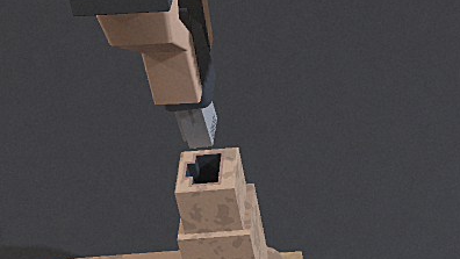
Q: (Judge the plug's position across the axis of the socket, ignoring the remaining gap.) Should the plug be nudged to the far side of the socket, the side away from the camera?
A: No

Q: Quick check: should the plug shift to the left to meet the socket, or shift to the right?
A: It should shift to the left.

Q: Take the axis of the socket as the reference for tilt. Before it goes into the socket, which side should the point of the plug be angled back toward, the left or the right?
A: It should be angled back toward the left.
